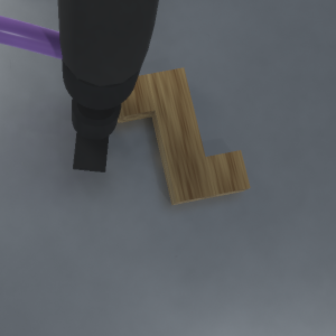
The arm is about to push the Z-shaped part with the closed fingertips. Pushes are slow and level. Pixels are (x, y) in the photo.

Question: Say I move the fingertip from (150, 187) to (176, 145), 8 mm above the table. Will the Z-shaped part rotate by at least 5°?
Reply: Yes
